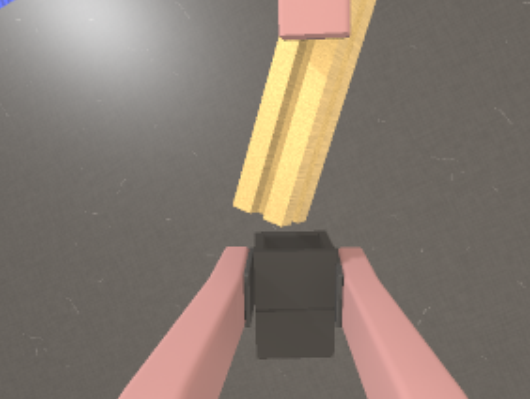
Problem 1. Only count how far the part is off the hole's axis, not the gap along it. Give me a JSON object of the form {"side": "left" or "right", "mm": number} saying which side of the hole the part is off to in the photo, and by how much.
{"side": "left", "mm": 8.2}
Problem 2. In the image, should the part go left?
No
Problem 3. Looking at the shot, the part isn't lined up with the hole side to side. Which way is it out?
Left
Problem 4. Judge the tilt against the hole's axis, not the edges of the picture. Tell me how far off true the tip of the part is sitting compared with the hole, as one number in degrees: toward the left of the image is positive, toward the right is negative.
17°
